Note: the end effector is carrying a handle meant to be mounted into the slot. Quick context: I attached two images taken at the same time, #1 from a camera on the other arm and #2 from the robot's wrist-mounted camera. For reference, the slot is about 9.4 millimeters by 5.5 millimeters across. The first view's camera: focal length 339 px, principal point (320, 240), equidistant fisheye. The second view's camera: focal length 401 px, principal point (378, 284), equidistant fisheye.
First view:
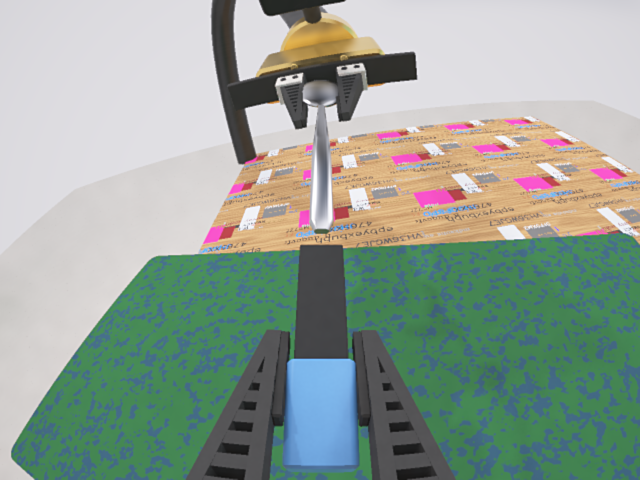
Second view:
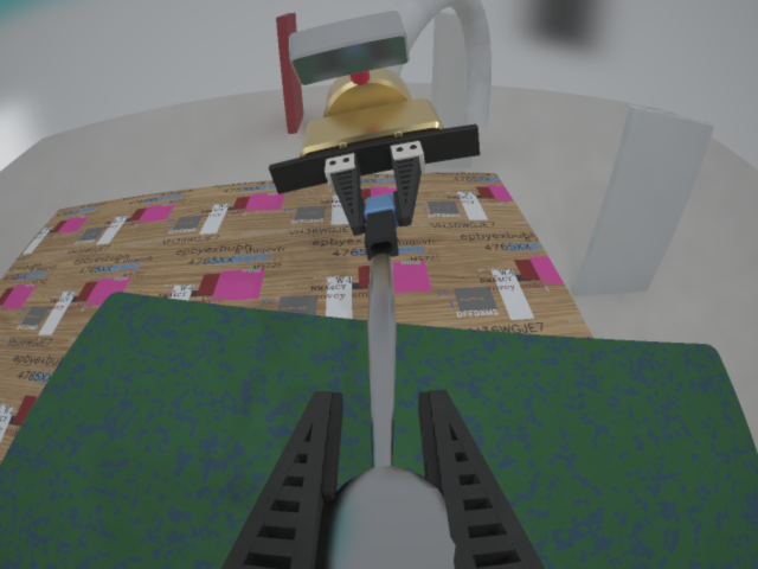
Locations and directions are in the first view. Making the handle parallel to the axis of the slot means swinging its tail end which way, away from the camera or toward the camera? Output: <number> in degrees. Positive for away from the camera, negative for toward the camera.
0.0
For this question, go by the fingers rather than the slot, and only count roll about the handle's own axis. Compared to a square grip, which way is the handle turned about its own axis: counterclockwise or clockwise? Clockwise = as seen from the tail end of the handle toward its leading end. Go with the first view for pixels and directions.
counterclockwise
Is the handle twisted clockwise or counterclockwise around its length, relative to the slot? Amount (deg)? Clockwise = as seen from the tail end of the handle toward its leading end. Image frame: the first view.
0.0°
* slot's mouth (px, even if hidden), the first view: (321, 254)
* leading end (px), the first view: (321, 231)
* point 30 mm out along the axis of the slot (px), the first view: (321, 192)
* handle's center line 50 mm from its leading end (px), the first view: (321, 149)
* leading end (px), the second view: (381, 256)
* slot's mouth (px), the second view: (381, 248)
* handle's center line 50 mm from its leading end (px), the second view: (381, 331)
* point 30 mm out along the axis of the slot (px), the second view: (381, 283)
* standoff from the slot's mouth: 9 mm
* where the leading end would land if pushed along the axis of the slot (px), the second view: (381, 247)
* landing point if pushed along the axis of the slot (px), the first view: (321, 253)
